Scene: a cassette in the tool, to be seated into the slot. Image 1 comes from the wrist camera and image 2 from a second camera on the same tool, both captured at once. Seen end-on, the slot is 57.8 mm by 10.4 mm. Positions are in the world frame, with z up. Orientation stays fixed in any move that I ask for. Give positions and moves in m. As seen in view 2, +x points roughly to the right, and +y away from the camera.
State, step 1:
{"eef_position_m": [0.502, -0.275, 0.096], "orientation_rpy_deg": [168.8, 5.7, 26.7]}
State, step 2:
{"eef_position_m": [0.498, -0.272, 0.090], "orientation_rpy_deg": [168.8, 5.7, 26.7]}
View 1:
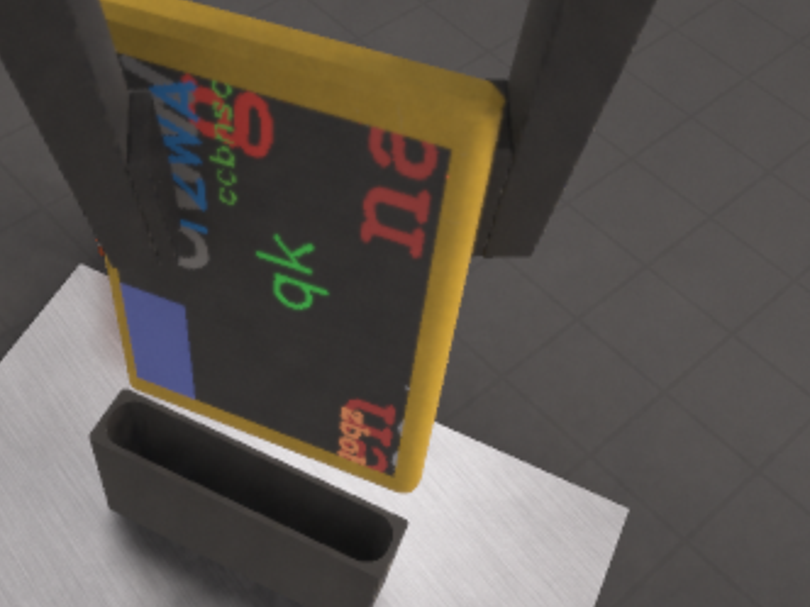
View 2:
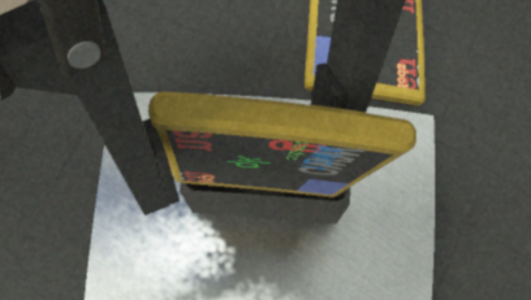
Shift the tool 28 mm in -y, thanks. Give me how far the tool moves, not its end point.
[0.000, -0.028, 0.000]

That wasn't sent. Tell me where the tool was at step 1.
[0.502, -0.275, 0.096]
